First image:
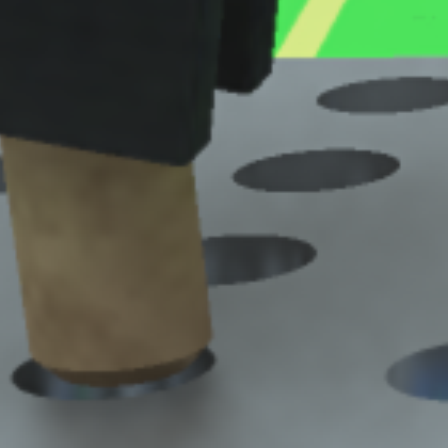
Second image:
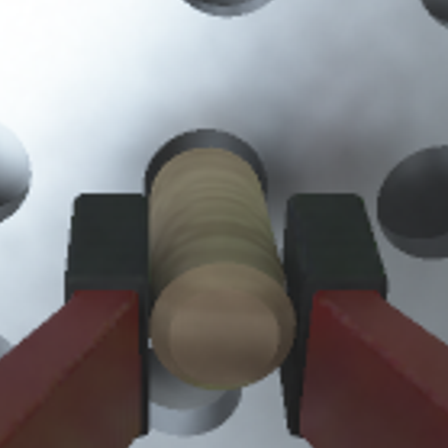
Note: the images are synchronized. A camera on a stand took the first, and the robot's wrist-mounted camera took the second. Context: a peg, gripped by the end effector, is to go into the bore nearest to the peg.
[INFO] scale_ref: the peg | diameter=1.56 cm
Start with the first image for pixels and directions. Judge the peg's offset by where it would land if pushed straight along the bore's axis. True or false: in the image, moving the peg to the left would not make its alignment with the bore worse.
True
